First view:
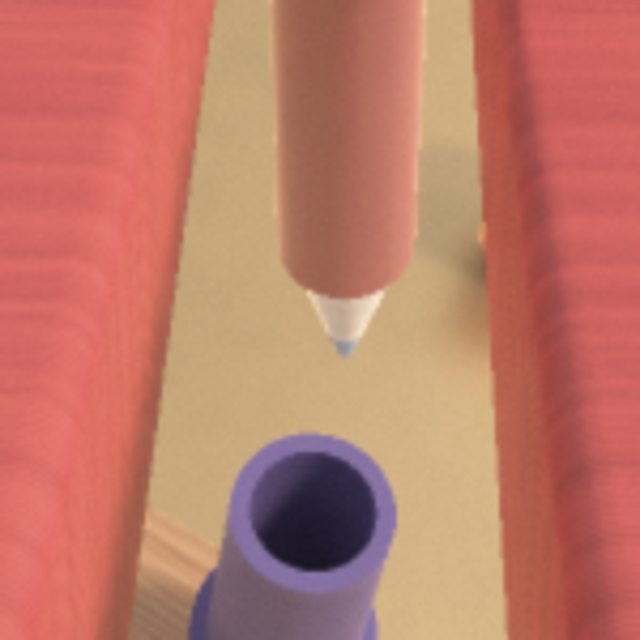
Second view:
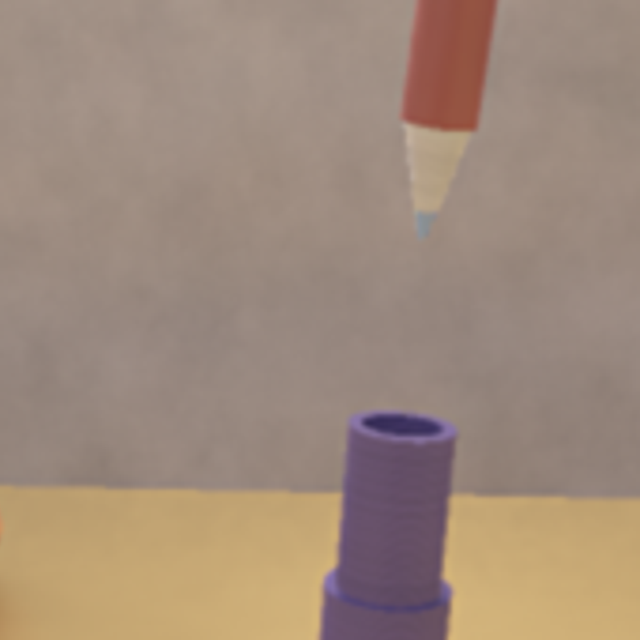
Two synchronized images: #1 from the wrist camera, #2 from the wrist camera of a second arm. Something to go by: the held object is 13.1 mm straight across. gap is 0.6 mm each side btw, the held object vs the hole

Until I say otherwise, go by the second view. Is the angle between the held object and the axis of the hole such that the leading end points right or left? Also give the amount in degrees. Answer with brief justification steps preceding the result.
Leading end at [421, 238]
30 mm back along its center line: [448, 59]
If it were straight, that would be at [438, 56]
The difference has a component of 10.2 px right
At about 6.17 px/mm, that's 10.2 / 6.17 = 1.7 mm
Its back end leans asin(1.7 / 30) = 3° that way, so its leading end points left
=> Left, 3 degrees
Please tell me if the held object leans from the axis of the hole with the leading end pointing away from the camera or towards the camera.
Away
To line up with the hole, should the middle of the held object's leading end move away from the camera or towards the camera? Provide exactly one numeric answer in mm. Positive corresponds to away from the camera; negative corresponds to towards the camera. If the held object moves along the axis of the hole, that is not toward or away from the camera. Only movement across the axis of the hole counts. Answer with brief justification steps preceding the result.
The second view: leading end at [421, 238], hole at [402, 425]
The first view: leading end at [344, 351], hole at [313, 510]
Let g be the gap along the axis, d the offset away from the second view's camera, and s the offset to the right in the second view
s ≈ 0.3 mm
In the second view it looks 31.4 mm out along the axis: 0.96 g + 0.27 d = 31.4
In the first view it looks -0.8 mm across the axis (right is positive): 0.98 d - 0.22 s = -0.8
Solving: g = 32.9 mm, d = -0.7 mm
=> 0.7
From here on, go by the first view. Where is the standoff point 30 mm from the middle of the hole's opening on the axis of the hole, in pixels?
[349, 366]
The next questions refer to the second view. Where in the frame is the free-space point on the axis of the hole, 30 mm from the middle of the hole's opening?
[418, 253]
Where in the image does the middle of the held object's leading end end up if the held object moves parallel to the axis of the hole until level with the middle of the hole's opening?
[404, 426]
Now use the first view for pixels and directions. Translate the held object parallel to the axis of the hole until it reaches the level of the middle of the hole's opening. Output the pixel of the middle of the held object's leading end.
[306, 509]
